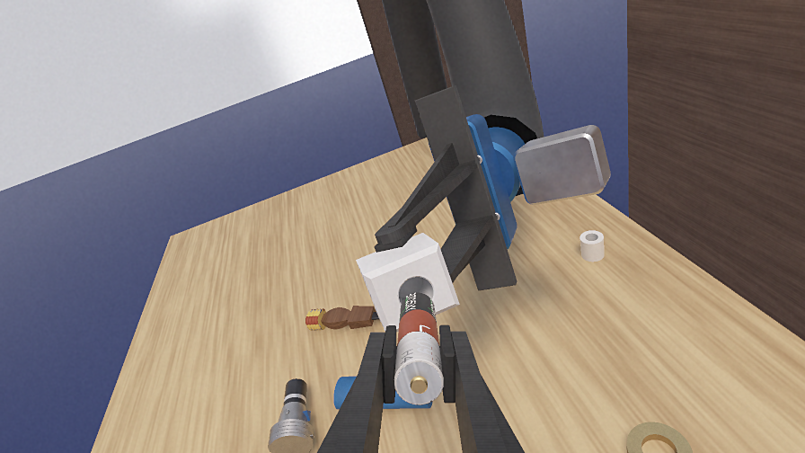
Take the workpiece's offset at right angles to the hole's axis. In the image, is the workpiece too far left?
Yes

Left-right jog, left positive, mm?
-1.7 mm

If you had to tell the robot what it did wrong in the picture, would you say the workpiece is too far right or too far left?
I'd say it's too far left.

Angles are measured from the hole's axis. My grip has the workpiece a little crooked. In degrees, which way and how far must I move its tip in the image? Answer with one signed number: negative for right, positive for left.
14°

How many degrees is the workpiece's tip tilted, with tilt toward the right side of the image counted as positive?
14°

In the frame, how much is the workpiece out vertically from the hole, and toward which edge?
1.7 mm, toward the bottom edge

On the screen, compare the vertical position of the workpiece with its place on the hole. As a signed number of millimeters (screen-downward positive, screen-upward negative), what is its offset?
+1.7 mm
